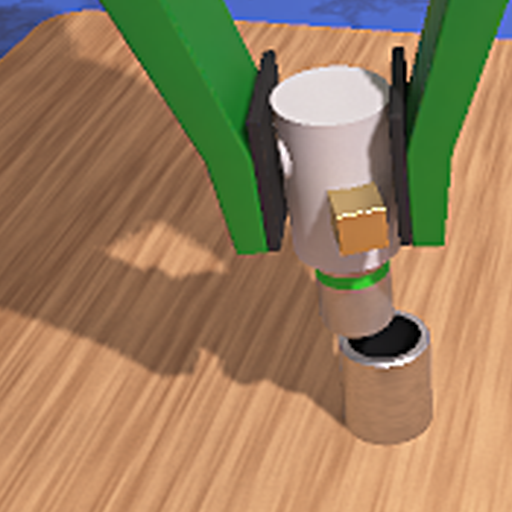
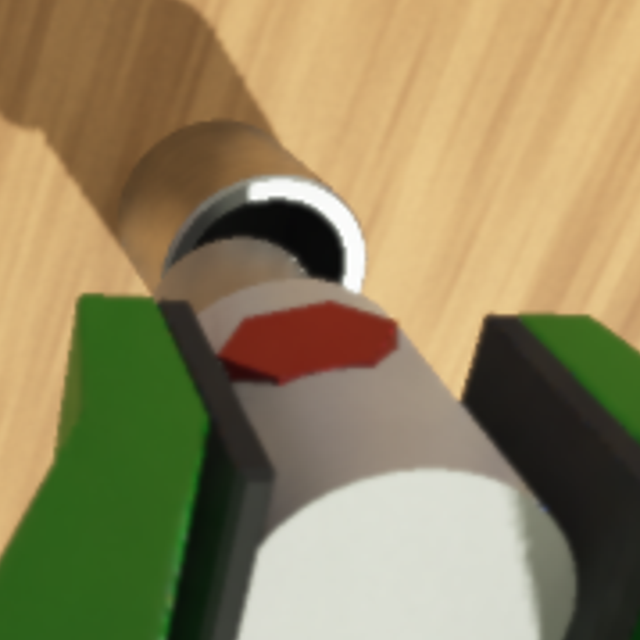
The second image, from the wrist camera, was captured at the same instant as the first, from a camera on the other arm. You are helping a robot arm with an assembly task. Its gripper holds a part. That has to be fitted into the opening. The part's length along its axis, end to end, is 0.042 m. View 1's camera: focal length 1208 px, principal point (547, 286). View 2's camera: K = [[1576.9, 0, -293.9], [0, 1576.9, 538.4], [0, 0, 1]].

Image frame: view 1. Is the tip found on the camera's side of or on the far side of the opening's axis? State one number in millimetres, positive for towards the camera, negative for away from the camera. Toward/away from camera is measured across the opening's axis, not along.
0.9
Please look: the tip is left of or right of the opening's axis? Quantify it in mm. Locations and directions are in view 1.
Left, 4.2 mm
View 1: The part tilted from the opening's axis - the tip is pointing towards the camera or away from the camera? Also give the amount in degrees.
Away, 2.5 degrees
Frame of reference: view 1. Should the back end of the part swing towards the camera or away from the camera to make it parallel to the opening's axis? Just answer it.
Away
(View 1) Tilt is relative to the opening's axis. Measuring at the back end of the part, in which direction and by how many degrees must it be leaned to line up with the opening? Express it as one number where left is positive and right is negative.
-2.0°
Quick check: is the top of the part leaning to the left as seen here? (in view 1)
Yes.
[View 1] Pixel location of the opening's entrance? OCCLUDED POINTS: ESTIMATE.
(384, 335)
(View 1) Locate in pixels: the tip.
(358, 315)
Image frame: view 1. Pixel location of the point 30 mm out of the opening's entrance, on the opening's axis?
(375, 186)
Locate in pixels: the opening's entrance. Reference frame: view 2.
(264, 276)
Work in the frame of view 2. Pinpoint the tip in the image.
(227, 312)
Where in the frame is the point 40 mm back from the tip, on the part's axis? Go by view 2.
(385, 594)
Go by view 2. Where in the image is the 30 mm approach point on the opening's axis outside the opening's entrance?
(398, 431)
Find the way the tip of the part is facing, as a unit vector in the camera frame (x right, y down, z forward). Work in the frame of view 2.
[0.07, -0.51, 0.86]
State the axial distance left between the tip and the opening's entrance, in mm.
5.5 mm
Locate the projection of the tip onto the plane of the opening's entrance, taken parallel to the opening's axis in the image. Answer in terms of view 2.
(210, 289)
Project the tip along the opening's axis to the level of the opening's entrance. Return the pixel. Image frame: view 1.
(360, 340)
